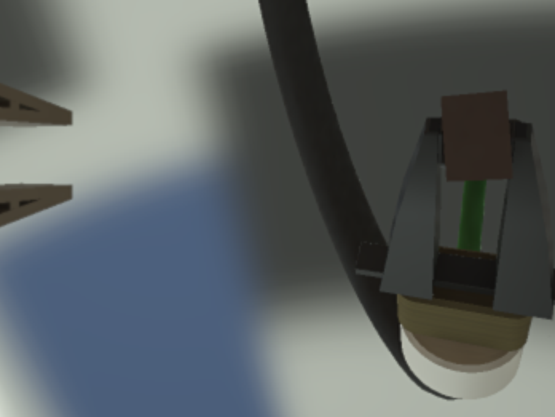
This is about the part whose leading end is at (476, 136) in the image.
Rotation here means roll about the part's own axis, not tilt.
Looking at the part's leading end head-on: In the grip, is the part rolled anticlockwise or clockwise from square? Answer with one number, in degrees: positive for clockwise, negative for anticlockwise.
-8.5
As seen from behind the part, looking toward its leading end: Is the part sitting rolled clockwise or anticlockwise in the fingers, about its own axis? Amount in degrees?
clockwise, 8.5°
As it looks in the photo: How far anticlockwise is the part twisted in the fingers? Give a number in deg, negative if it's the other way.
8.5
